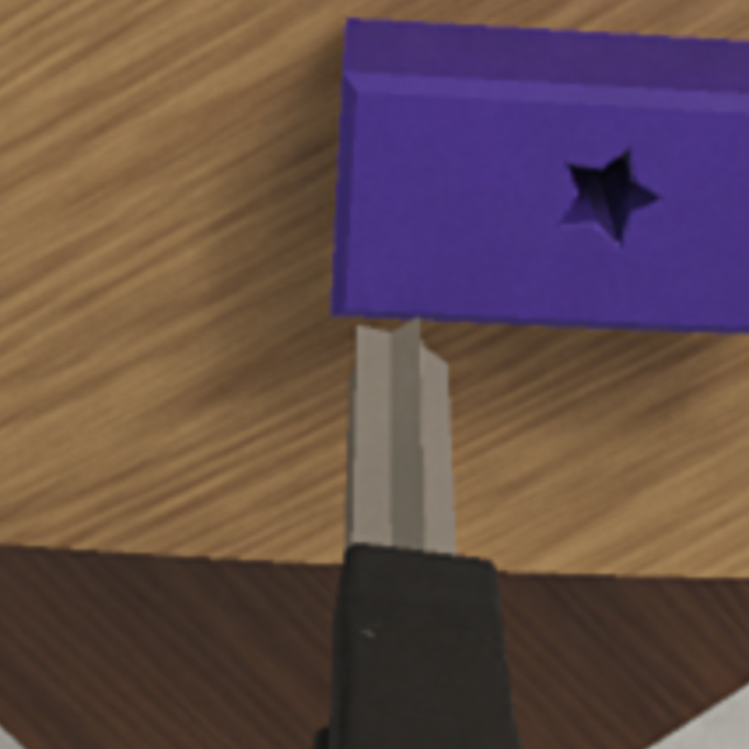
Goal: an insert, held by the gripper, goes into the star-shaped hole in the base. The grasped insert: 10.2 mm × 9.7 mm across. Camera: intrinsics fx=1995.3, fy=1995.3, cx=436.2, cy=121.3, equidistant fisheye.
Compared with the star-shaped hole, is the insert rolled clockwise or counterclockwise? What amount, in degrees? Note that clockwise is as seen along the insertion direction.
5° clockwise
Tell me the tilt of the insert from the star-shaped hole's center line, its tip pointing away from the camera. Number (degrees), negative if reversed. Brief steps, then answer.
If it were straight, the insert would be seen about 25° from end-on
It's seen about 33° from end-on
Its back end leans 33 - 25 = 8° away from the camera, so its tip points toward the camera
Answer: -8
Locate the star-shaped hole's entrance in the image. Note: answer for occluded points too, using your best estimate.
(607, 197)
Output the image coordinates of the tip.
(395, 356)
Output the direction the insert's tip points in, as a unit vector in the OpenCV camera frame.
[-0.02, -0.44, 0.90]
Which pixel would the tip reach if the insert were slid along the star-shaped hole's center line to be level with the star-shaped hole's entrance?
(392, 200)
